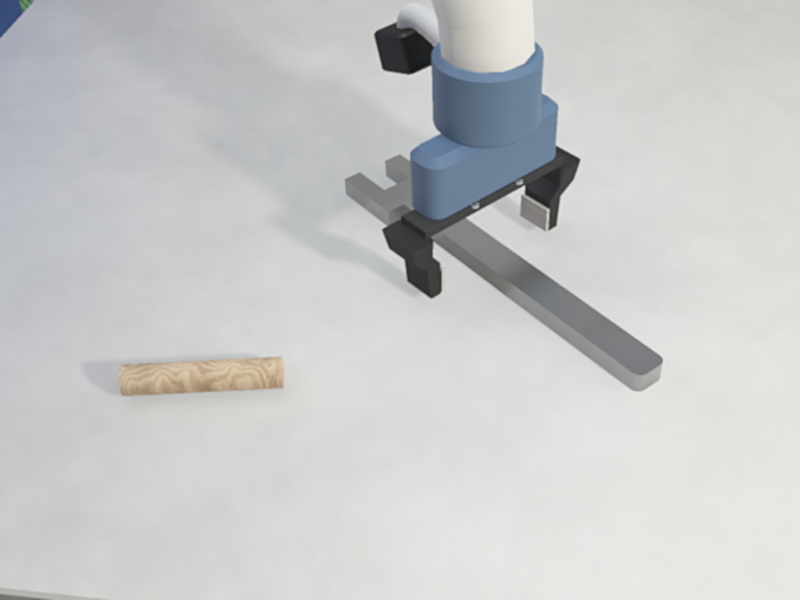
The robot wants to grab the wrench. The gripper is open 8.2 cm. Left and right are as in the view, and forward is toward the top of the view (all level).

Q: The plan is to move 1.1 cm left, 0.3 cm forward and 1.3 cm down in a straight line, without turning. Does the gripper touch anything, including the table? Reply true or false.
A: true
